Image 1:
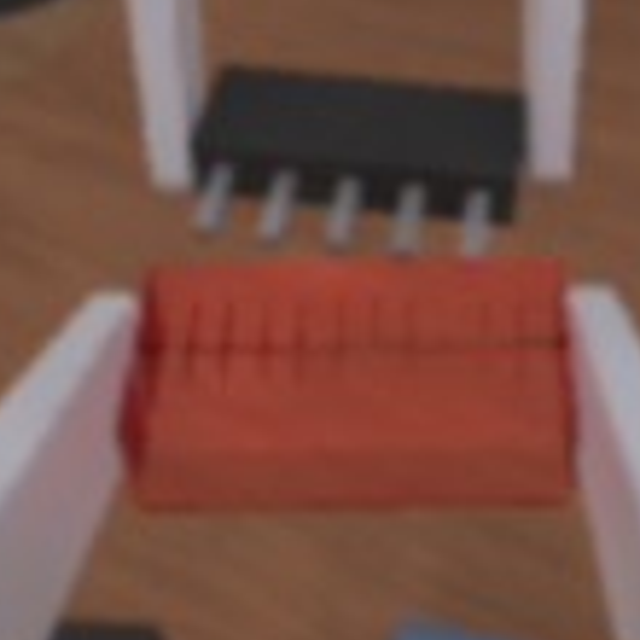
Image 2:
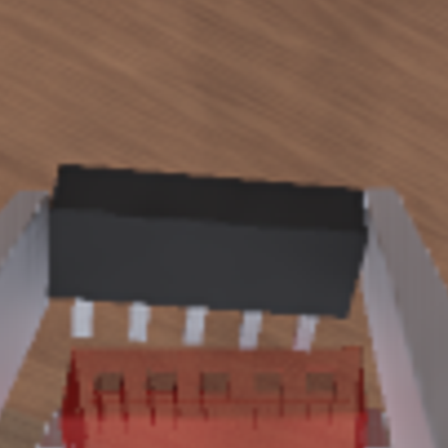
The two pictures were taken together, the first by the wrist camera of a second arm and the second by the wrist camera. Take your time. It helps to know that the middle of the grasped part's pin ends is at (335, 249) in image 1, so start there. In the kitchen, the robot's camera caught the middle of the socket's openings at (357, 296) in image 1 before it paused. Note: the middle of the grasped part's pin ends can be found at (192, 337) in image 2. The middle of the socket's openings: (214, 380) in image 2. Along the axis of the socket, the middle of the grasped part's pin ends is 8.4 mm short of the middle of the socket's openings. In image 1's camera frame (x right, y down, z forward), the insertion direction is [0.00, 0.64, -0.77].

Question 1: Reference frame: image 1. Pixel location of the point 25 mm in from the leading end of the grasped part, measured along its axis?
(370, 115)
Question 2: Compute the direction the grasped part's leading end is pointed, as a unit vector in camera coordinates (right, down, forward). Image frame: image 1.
[-0.14, 0.63, -0.76]
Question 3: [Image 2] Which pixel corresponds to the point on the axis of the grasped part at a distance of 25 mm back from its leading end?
(210, 213)
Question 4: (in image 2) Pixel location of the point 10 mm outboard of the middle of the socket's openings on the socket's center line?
(212, 336)
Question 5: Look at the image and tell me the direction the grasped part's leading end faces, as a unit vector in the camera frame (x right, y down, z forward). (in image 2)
[-0.13, 0.82, 0.56]
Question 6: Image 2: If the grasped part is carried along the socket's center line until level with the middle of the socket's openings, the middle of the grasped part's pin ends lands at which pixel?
(195, 374)
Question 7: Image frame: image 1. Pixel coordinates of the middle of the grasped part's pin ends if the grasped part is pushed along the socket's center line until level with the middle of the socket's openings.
(331, 303)
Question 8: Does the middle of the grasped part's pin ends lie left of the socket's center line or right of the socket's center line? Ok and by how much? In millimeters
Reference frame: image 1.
Left, 3 mm
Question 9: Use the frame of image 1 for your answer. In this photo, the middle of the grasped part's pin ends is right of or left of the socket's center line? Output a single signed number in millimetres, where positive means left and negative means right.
3
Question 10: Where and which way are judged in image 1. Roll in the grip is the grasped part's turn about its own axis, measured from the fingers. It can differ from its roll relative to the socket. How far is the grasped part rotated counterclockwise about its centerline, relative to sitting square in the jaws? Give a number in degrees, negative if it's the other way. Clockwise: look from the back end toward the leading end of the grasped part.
2
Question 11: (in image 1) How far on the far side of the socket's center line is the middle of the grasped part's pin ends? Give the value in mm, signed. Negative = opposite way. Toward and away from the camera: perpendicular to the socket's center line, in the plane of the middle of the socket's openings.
1
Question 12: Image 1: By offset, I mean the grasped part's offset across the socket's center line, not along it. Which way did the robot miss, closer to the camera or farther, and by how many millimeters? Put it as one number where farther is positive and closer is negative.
+1 mm
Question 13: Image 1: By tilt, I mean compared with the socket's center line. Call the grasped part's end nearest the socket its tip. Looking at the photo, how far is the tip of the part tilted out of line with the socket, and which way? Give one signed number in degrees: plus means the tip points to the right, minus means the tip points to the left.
-8°
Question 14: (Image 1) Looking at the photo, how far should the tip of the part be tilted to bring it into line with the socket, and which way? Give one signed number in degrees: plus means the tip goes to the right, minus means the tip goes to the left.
8°
